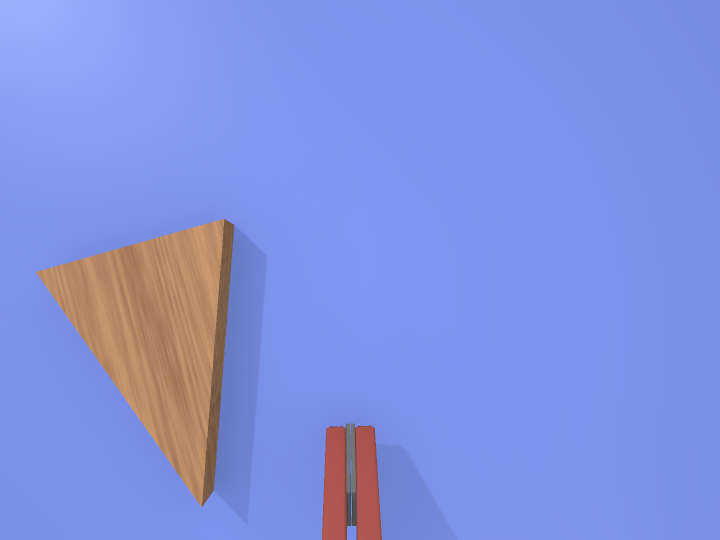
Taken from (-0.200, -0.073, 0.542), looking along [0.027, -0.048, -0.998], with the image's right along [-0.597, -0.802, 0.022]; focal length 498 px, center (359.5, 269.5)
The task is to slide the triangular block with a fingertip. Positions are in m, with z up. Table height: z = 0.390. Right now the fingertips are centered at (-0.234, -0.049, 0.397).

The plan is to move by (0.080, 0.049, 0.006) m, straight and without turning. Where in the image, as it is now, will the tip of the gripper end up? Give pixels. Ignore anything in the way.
(34, 321)

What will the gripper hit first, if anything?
The triangular block

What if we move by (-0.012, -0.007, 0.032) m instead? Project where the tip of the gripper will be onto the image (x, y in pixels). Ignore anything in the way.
(408, 506)
